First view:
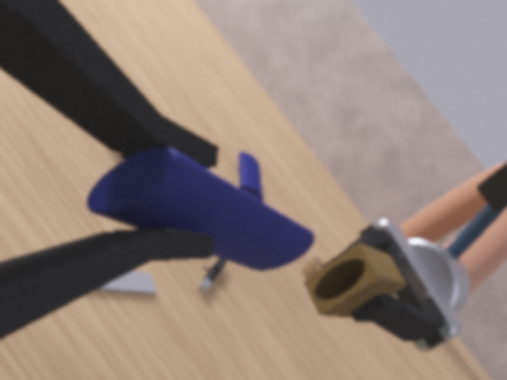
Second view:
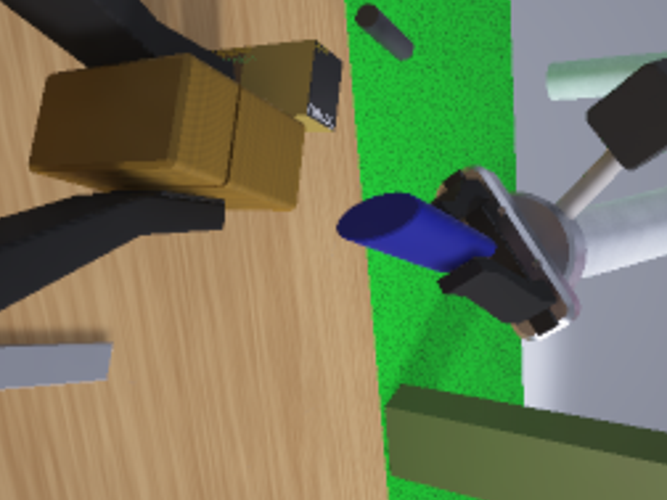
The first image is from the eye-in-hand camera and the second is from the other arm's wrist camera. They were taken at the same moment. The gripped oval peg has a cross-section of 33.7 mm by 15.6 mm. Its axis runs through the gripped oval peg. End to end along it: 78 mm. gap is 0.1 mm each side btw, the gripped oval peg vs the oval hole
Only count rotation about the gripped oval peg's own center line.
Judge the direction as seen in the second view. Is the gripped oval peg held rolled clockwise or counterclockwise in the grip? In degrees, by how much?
clockwise, 18°
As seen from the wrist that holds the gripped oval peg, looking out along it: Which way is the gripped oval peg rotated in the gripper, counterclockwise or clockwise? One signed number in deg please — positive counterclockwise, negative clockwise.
18
